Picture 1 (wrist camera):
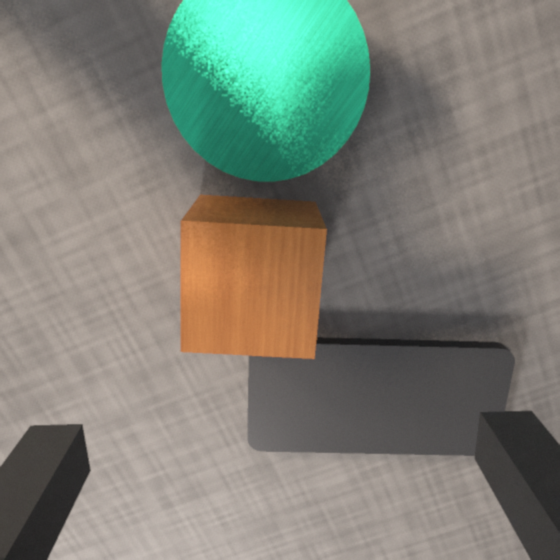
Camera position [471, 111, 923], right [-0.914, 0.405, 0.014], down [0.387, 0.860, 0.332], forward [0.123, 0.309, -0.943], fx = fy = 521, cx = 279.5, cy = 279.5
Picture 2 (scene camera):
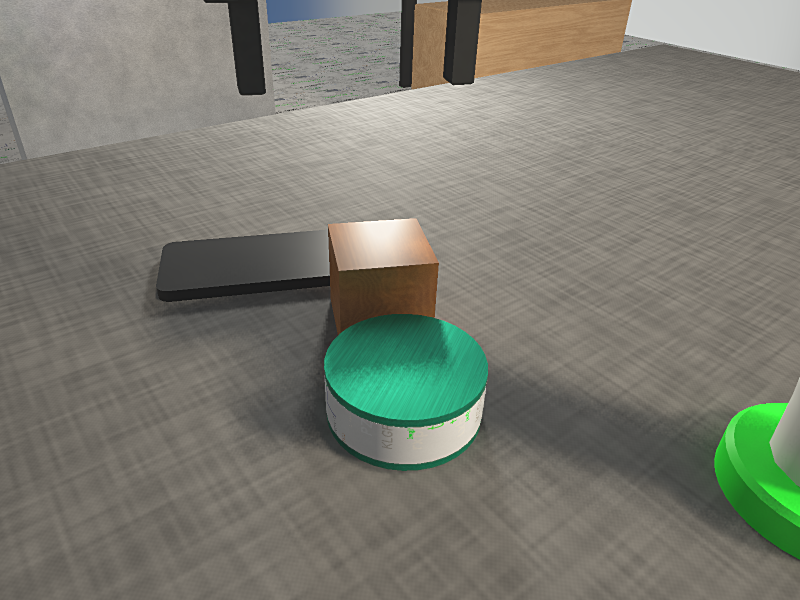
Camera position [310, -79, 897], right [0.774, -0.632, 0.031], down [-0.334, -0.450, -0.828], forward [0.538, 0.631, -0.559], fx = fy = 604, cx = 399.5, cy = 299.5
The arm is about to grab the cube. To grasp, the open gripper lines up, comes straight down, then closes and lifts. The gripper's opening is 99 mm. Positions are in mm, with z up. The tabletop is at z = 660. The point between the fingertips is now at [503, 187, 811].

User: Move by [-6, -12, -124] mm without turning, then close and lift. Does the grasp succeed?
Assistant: Yes

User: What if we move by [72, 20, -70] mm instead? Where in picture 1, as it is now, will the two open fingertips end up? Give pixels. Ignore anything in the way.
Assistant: [17, 434] and [257, 427]

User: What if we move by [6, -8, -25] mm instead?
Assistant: [85, 378] and [416, 369]
